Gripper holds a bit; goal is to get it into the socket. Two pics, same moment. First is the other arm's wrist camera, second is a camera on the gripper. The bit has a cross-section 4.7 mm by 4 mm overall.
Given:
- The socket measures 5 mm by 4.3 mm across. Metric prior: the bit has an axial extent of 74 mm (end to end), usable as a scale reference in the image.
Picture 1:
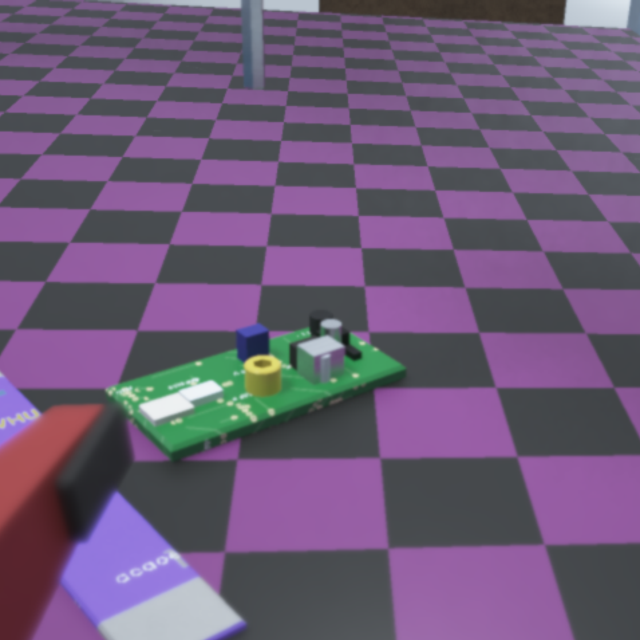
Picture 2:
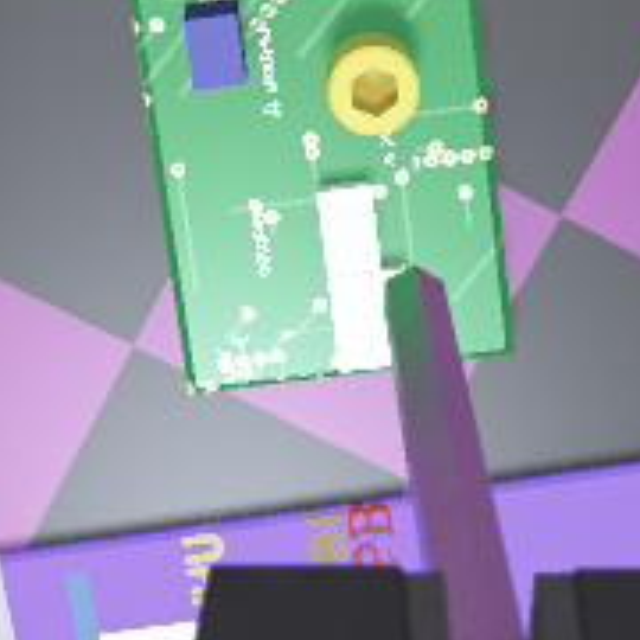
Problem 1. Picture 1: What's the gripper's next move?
Roll the bit 8° counterclockwise, as seen from its back end. Then guide it straight in.
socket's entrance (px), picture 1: (262, 363)
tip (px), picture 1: (254, 87)
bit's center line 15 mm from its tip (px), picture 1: (252, 10)
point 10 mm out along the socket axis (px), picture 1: (261, 325)
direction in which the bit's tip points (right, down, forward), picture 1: [-0.07, 0.88, 0.47]
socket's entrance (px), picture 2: (374, 92)
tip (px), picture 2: (413, 295)
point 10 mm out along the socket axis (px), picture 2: (378, 116)
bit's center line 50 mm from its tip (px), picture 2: (468, 583)
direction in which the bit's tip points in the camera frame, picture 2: [0.00, -0.33, 0.95]
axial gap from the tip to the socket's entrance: 64 mm
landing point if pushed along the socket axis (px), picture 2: (374, 91)
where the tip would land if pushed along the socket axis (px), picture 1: (262, 363)
